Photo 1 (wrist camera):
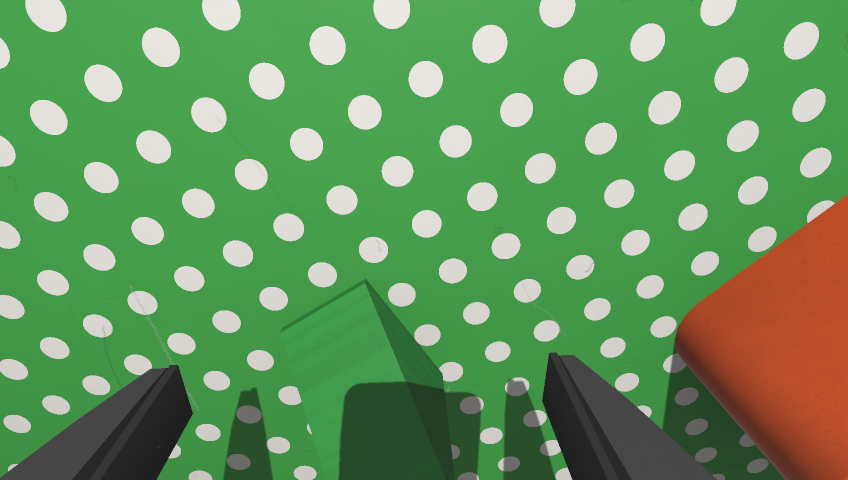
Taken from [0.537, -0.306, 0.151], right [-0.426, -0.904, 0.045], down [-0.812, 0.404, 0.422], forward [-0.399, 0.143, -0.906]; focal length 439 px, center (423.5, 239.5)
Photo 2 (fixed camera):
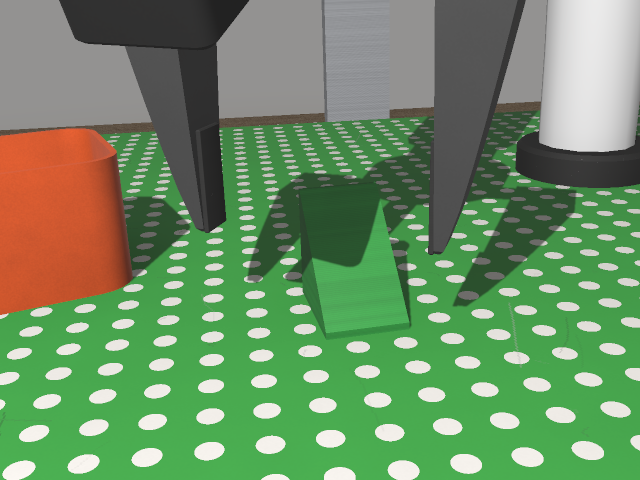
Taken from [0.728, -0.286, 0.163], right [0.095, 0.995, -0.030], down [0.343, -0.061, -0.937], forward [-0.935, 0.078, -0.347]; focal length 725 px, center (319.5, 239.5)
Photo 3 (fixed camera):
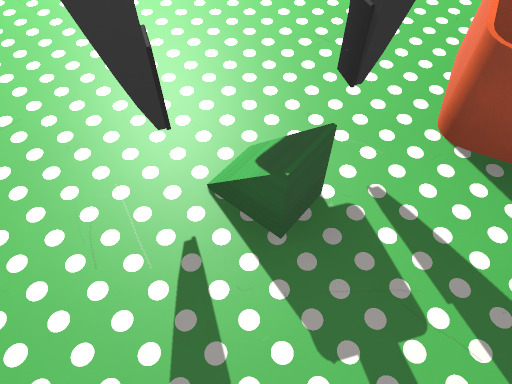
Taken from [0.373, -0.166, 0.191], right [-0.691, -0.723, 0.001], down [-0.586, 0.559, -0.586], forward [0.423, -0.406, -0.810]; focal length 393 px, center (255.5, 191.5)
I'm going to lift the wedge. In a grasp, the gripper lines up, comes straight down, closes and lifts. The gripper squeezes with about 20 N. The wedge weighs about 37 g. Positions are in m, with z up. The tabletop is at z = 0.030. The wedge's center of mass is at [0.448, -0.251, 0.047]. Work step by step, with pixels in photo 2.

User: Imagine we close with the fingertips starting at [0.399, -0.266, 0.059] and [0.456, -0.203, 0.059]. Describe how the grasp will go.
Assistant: Open fingertips: [303, 206] and [467, 239]
Their height above the table: 0.029 m
Way in: clear.
The fingers overlap it by 0.019 m from their tips.
They only catch its edge, so the first finger pushes it aside.
Answer: A finger catches its edge, and pushes it aside.
